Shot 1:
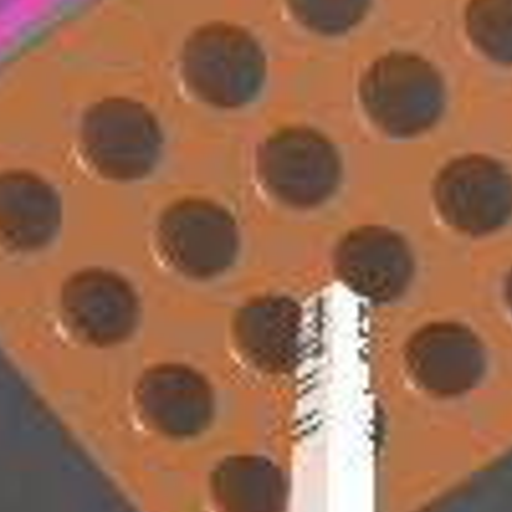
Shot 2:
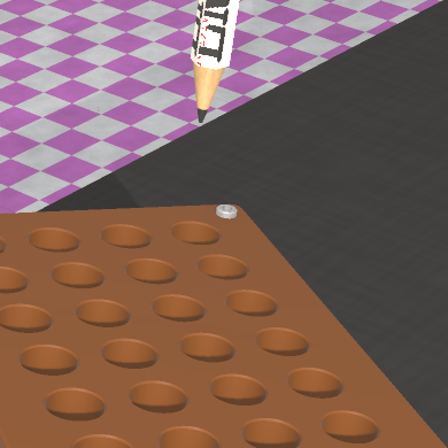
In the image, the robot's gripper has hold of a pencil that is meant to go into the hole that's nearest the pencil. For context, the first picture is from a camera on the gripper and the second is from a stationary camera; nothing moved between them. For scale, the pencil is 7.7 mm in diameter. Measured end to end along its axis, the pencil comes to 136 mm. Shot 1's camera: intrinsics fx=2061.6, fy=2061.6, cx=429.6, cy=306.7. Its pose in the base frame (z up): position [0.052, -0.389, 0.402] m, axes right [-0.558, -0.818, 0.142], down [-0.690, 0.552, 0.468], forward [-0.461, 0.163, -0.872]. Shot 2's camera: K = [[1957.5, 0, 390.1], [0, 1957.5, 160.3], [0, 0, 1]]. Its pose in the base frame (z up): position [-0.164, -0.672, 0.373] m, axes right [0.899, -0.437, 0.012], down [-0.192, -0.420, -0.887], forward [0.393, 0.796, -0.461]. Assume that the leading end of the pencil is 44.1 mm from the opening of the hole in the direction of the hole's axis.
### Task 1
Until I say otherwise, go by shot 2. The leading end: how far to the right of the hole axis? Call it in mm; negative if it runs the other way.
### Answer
-1.3

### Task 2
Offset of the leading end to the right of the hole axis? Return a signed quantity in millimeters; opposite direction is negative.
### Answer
-1.3

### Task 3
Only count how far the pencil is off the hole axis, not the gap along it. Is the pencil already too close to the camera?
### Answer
Yes

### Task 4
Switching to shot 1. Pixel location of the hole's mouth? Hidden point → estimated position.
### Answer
(297, 168)

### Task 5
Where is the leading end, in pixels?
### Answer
(335, 279)

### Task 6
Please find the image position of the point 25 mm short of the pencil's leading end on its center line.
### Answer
(334, 361)

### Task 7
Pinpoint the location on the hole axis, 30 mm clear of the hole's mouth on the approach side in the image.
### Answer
(291, 238)

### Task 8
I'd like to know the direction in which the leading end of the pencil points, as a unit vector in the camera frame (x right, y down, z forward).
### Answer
[-0.04, -0.33, 0.94]

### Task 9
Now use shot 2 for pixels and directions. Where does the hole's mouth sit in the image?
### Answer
(178, 307)

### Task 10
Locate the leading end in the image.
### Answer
(200, 122)

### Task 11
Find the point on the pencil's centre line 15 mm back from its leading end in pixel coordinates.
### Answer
(211, 51)

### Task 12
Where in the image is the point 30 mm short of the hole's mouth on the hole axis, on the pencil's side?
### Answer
(198, 177)

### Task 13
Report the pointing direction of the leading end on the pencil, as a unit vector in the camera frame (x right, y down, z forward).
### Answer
[-0.18, 0.91, 0.38]

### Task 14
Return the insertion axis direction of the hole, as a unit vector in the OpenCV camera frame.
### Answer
[-0.18, 0.91, 0.38]

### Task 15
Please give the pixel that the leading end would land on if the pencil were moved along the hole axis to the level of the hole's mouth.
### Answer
(170, 318)

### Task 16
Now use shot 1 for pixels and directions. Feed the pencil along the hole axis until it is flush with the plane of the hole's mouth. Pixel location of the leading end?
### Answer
(337, 170)
